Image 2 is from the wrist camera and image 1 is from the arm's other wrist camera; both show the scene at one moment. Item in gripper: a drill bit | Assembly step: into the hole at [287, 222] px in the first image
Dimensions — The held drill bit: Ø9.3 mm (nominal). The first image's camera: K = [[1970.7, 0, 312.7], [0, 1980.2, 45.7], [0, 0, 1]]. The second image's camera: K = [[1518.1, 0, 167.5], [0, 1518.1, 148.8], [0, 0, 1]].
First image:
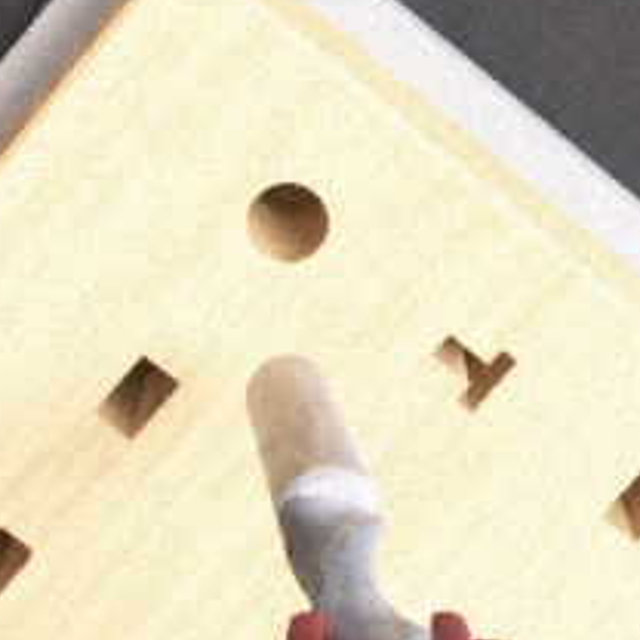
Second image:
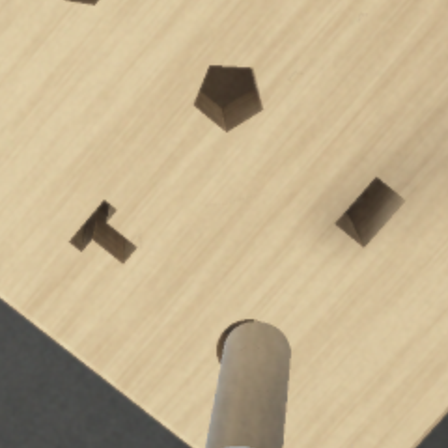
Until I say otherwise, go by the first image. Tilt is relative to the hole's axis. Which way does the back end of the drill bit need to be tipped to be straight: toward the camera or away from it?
The back end needs to be tipped away from the camera.
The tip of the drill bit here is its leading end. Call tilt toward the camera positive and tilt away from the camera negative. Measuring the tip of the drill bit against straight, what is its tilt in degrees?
-5.5°
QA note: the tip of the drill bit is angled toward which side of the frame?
Left
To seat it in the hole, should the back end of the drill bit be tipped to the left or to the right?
left
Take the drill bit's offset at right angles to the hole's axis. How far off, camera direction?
10.1 mm too far from the camera.
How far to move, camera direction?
10.1 mm toward the camera.
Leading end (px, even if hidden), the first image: (287, 394)
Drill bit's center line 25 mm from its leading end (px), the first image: (314, 472)
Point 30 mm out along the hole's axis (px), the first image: (284, 308)
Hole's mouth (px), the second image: (248, 350)
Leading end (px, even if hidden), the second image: (257, 349)
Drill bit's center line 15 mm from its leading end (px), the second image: (251, 398)
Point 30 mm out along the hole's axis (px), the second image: (259, 421)
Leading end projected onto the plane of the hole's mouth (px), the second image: (247, 288)
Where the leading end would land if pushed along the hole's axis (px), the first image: (290, 302)
